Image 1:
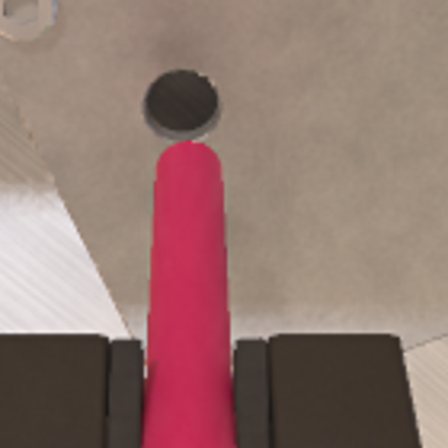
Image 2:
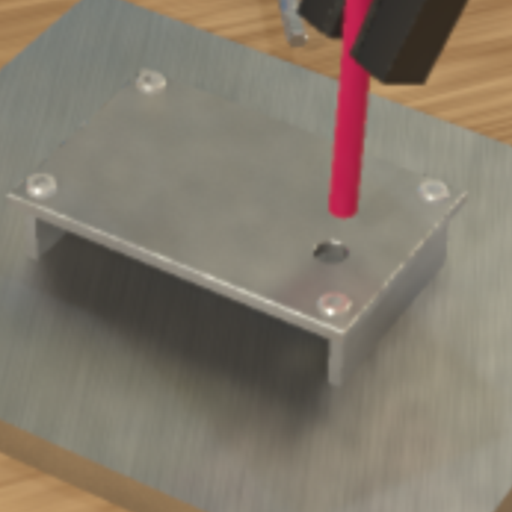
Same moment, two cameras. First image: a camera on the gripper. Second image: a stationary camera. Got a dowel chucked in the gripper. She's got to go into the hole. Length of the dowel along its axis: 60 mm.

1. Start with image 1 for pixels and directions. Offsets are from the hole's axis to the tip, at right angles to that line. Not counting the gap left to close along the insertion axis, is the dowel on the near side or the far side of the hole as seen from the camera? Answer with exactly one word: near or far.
far
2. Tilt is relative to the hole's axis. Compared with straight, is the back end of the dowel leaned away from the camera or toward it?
Away from the camera
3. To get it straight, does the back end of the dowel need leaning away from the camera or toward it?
Toward the camera
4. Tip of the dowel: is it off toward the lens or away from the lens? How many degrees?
Toward the lens, 2°
